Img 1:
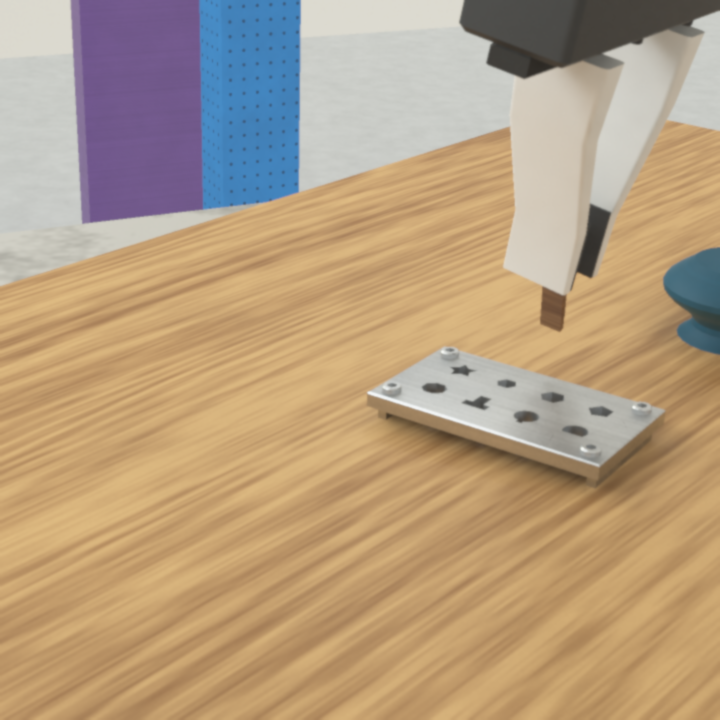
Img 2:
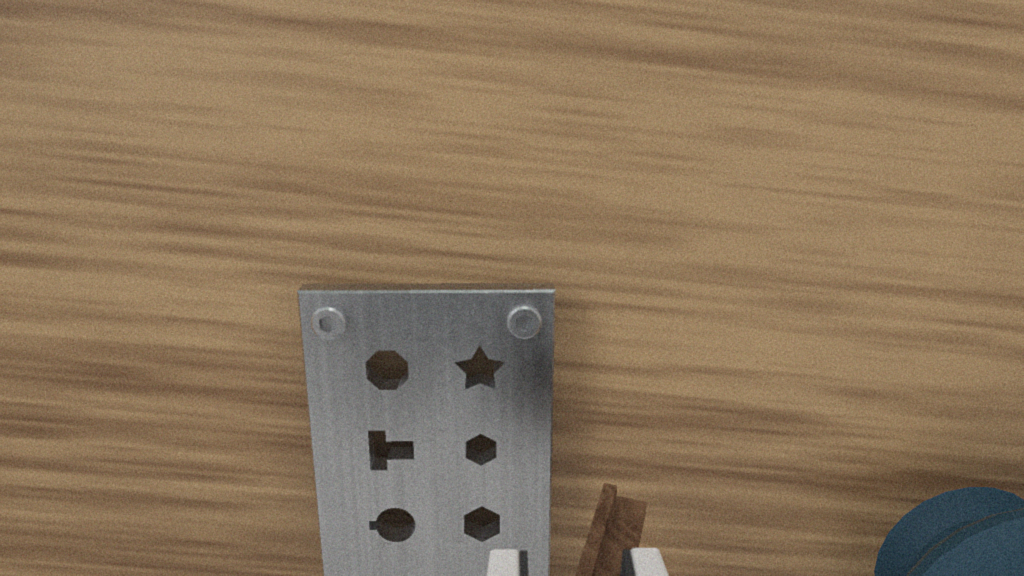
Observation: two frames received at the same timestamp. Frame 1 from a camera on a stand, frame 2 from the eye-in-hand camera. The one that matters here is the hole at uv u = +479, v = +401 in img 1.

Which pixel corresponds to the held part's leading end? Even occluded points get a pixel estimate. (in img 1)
(555, 322)
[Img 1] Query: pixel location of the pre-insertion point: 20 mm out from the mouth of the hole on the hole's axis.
(483, 341)
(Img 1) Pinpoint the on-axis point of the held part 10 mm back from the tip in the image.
(557, 299)
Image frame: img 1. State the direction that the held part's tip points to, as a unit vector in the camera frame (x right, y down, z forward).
[0.04, 0.71, 0.71]
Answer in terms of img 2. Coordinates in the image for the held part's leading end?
(625, 502)
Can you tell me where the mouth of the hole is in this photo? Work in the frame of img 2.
(391, 450)
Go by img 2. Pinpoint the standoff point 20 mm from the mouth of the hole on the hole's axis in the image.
(372, 513)
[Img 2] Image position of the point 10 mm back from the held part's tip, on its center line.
(614, 543)
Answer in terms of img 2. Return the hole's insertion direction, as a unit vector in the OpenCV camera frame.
[-0.02, -0.28, 0.96]
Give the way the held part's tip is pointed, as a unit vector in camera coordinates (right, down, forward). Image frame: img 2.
[0.31, -0.41, 0.86]
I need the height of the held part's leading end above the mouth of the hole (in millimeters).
13.3
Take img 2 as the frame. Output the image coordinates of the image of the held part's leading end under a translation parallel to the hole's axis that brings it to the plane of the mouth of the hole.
(613, 461)
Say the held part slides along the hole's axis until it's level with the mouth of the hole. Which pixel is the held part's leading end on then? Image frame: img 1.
(552, 360)
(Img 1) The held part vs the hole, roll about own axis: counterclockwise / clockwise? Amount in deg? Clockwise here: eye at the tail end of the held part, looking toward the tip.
0 degrees
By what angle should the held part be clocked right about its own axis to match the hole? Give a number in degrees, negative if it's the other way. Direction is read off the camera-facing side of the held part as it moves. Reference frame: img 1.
0
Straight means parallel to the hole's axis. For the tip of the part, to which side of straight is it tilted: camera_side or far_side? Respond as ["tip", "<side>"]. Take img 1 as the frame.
["tip", "far_side"]
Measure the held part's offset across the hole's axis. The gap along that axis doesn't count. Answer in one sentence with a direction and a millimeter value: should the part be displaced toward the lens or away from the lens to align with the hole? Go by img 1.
It should be displaced 36.0 mm toward the lens.
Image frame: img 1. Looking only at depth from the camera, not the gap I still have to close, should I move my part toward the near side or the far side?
Toward the near side.
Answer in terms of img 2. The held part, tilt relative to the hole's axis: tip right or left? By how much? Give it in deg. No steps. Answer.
19 degrees right
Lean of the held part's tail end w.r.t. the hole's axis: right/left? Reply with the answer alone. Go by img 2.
Left
